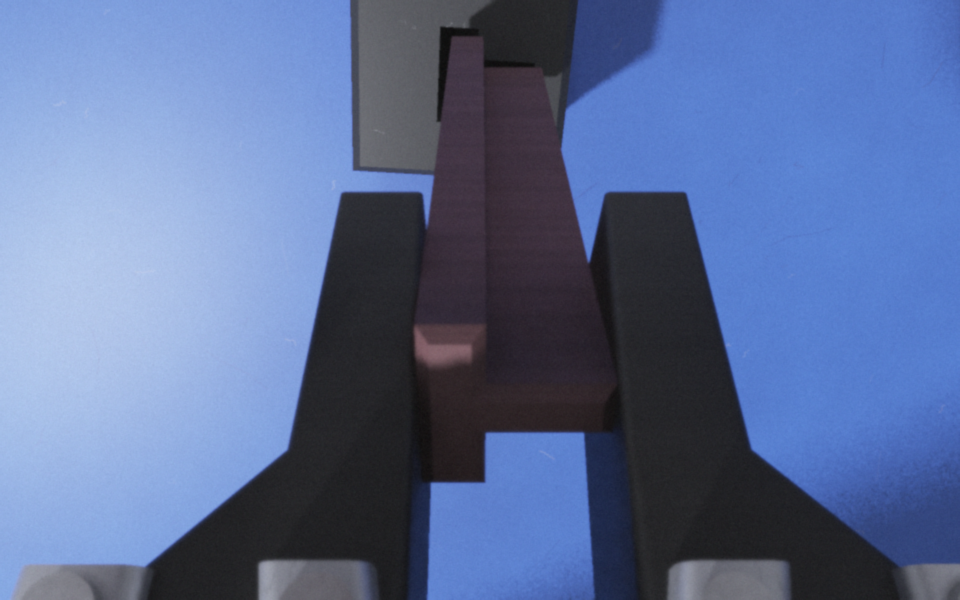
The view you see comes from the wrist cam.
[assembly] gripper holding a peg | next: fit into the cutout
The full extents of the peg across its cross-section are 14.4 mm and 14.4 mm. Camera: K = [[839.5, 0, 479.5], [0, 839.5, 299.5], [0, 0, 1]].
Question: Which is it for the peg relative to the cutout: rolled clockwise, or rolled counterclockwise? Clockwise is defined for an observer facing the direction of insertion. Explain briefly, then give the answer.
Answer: Across its tip, its midline runs from (459, 79) to (534, 79)
Matched to the cutout, that would run from (459, 77) to (534, 82)
So it's rolled about 3° counterclockwise
Answer: Counterclockwise
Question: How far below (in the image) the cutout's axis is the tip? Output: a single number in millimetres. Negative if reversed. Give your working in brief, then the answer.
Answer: Tip at (496, 79), cutout at (485, 78)
Gap along the axis ≈ 3.6 mm
Pushed straight in, it lands at (496, 74)
Its miss has a component of 4.1 px up in the image
Scale that way ≈ 5.96 px/mm
Offset = 4.1 / 5.96 = 0.7 mm
Answer: -0.7
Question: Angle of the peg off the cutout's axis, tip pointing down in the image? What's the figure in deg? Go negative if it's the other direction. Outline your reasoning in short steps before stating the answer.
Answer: Tip at (496, 79)
50 mm back along its center line: (504, 200)
If it were straight, that would be at (504, 196)
The difference has a component of 3.9 px down in the image
At about 8.27 px/mm, that's 3.9 / 8.27 = 0.5 mm
Its back end leans asin(0.5 / 50) = 1° that way, so its tip points up in the image
Answer: -1
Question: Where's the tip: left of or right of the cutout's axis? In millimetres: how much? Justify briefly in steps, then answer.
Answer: Tip at (496, 79), cutout at (485, 78)
Gap along the axis ≈ 3.6 mm
Pushed straight in, it lands at (496, 74)
Its miss has a component of 10.5 px right
Scale that way ≈ 5.95 px/mm
Offset = 10.5 / 5.95 = 1.8 mm
Answer: Right, 1.8 mm
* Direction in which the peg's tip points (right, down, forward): [0.00, -0.50, 0.87]
